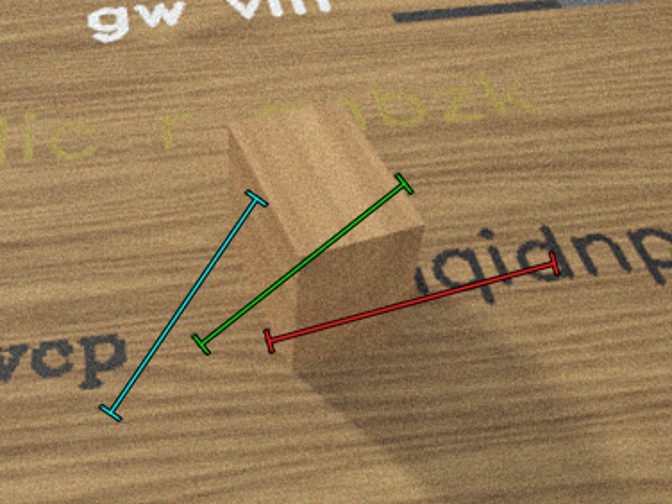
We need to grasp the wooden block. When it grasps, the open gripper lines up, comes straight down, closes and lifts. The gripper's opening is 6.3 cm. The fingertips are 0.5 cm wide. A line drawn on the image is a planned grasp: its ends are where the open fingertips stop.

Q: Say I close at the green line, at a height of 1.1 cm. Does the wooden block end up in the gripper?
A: Yes.
